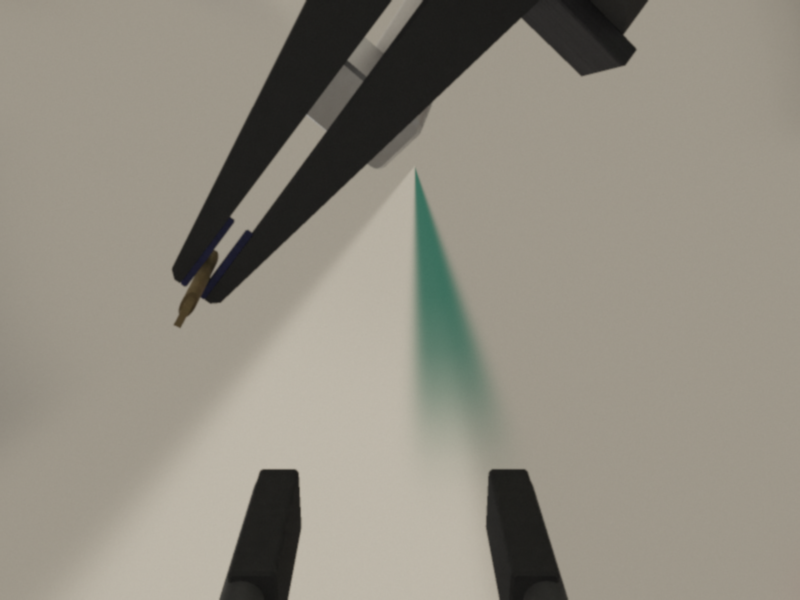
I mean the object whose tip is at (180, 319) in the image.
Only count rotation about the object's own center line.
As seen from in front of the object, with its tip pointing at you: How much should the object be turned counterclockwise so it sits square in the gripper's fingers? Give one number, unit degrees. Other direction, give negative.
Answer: -9
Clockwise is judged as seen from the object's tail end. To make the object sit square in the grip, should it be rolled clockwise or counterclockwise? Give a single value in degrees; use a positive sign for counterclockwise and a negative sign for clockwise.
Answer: 9
